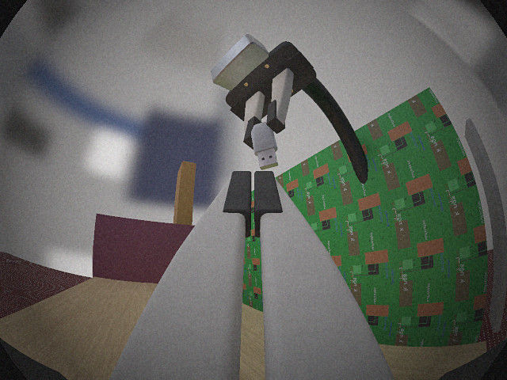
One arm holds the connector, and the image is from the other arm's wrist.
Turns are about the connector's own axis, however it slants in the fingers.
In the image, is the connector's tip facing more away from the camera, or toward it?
toward

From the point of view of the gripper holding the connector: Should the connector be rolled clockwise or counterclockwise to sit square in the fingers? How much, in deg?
27° clockwise

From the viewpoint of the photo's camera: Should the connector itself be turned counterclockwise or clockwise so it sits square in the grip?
counterclockwise

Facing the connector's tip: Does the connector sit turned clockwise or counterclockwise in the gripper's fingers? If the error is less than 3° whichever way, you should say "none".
clockwise
